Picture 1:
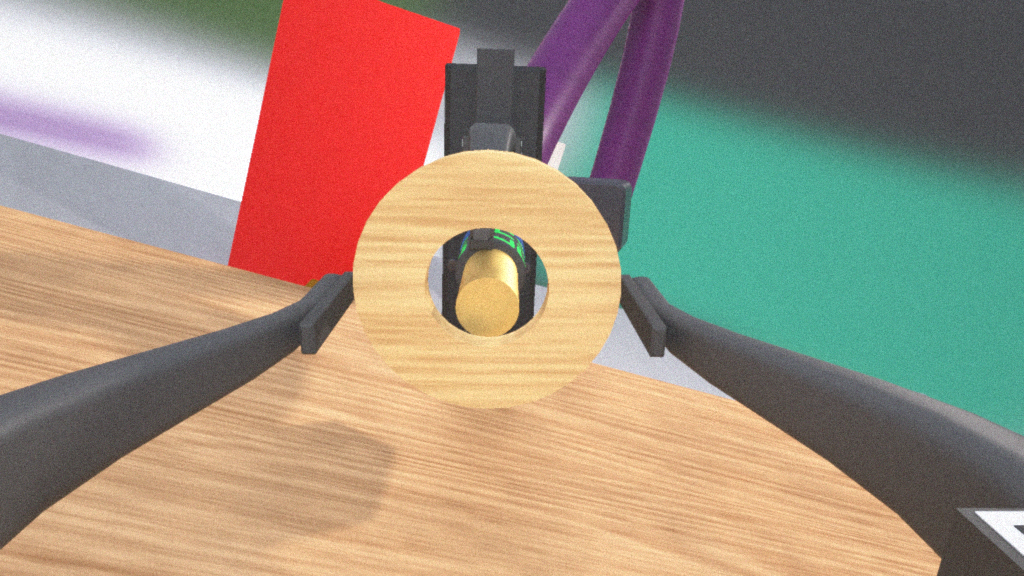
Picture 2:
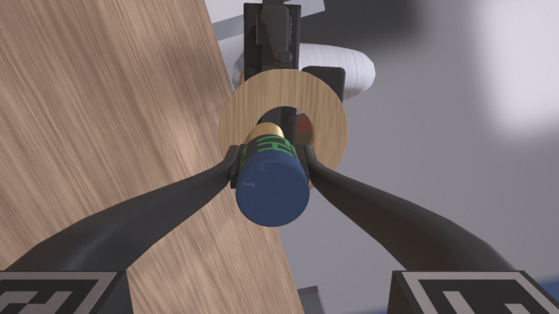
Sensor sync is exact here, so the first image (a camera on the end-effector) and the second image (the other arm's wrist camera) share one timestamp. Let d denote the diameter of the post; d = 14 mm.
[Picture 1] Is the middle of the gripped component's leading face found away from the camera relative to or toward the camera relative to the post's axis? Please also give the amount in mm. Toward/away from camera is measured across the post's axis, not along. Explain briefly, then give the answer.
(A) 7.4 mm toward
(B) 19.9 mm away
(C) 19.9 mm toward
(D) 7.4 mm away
Picture 1: leading end at [487, 281], post at [487, 308]
Picture 2: leading end at [284, 136], post at [266, 139]
Let g be the gap along the axis, d the offset away from picture 1's camera, and s the offset to the right in picture 1
s ≈ -0.5 mm
In picture 1 it looks -5.6 mm out along the axis: 0.34 g + 0.94 d = -5.6
In picture 2 it looks 7.4 mm across the axis (right is positive): -1.0 d + 0.04 s = 7.4
Solving: g = 4.0 mm, d = -7.4 mm
Answer: A
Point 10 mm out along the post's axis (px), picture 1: [485, 324]
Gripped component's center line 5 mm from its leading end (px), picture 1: [486, 288]
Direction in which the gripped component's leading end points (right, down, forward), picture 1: [0.02, -0.31, 0.95]
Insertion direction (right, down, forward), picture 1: [0.00, -0.30, 0.95]
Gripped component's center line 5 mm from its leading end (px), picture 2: [283, 133]
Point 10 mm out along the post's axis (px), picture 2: [265, 133]
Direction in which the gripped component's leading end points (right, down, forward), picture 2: [0.07, 0.30, -0.95]
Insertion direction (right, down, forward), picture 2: [0.06, 0.32, -0.95]
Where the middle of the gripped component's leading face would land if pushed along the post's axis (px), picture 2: [285, 139]
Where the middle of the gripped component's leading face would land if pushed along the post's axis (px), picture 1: [488, 275]
